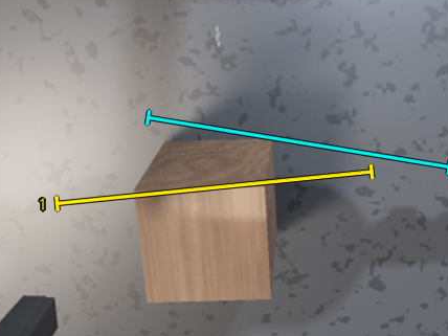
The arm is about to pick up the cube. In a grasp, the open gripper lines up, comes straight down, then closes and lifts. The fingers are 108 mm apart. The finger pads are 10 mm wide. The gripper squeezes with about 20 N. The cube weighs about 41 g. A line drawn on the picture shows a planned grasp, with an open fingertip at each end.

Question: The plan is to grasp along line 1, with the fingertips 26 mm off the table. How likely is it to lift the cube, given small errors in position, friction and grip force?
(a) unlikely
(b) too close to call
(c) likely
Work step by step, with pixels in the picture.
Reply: Open fingertips: [57, 203] and [371, 171]
Way in: clear.
The fingers overlap it by 15 mm from their tips.
Width at the pads: 41 mm
Once gripped, the pads press on it about 5° from head-on.
Weight: about 41 g
Center of mass: [214, 214], 13 mm horizontally from the middle of where it's gripped
The pads can hold that.
Answer: c
